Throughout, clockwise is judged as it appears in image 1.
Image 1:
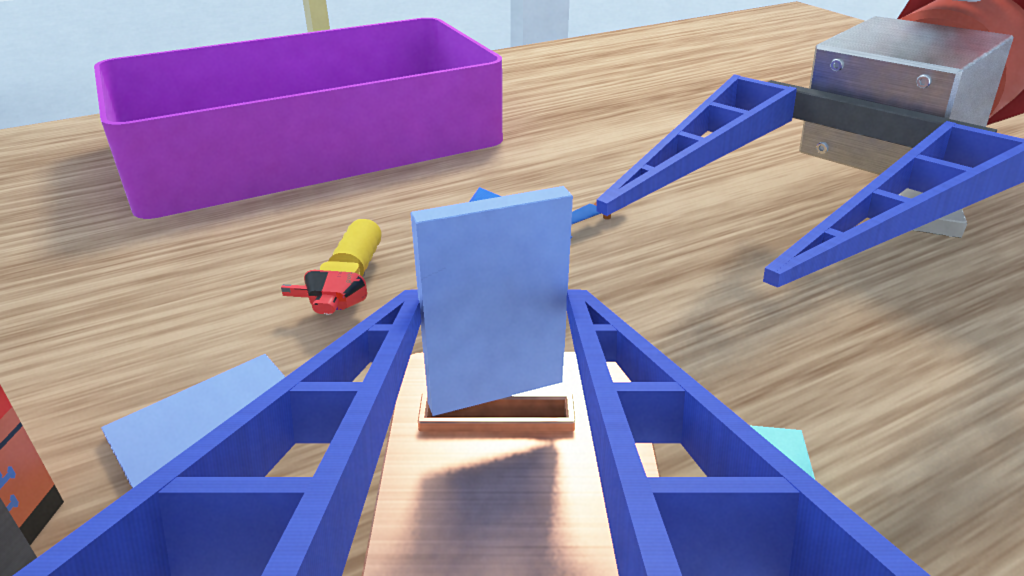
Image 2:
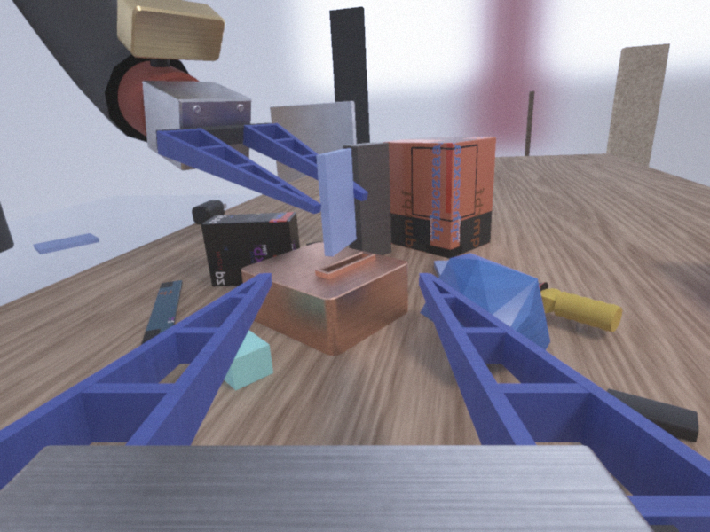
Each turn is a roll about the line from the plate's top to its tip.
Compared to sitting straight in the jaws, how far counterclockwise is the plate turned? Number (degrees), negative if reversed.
19.9
